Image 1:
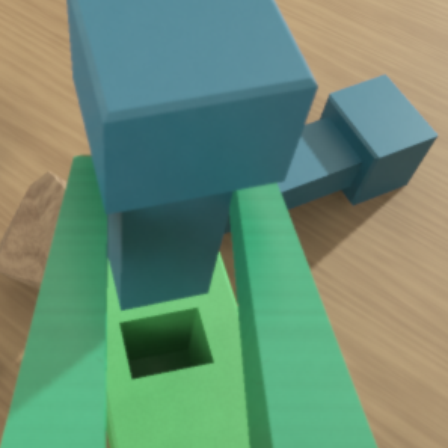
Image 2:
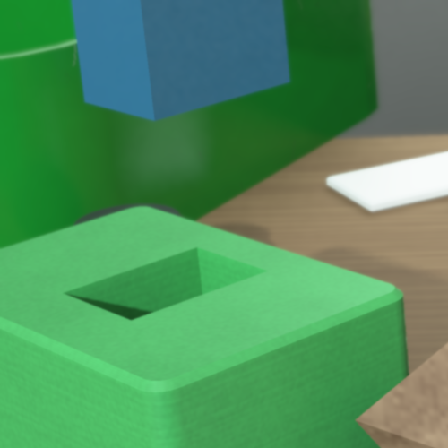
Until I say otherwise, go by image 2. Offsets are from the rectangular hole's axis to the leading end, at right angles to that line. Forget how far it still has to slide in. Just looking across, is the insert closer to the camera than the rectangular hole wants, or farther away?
closer
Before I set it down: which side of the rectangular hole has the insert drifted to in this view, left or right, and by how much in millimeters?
Right, 6.2 millimeters
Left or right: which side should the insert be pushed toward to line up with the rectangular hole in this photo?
left
